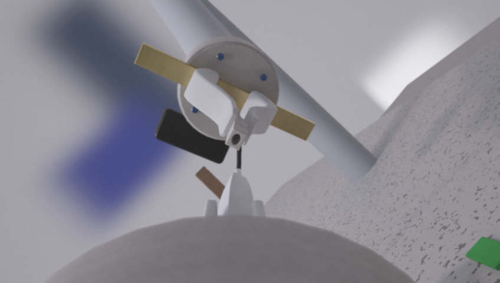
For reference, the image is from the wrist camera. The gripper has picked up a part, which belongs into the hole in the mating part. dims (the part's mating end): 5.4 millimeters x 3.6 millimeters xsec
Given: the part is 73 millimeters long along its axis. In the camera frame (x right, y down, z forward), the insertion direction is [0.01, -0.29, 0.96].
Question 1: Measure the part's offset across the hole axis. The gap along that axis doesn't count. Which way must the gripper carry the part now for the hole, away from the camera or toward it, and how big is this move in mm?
Toward the camera, 6.2 mm.

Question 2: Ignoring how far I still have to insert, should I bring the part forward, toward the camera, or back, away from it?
I should bring it forward.

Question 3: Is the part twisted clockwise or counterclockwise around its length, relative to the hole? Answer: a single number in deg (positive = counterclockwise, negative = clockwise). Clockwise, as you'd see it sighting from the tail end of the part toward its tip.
-1

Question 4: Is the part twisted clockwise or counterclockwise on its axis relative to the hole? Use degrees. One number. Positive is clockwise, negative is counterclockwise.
1

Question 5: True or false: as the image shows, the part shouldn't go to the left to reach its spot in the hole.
False

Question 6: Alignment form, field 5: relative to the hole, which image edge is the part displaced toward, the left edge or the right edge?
Right edge

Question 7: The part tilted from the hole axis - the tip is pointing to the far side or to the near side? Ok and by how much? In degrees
far side, 2°

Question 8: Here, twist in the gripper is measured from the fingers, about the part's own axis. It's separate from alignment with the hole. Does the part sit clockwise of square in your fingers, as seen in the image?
Yes

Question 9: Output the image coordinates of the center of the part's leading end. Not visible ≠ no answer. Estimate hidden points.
(237, 173)

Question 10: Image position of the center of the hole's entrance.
(236, 139)

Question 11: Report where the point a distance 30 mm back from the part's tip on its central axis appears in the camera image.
(235, 199)

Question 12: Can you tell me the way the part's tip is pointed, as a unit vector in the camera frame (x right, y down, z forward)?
[-0.01, -0.26, 0.97]

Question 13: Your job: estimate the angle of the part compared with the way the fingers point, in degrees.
2°

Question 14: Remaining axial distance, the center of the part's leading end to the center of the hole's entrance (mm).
30.5 mm

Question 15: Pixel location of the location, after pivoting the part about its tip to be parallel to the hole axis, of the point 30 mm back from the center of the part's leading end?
(233, 202)

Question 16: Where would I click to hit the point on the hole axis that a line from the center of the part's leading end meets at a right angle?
(232, 159)

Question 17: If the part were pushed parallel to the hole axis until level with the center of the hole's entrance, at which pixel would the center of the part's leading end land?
(239, 151)

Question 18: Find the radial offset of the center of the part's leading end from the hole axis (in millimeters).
6.7 mm
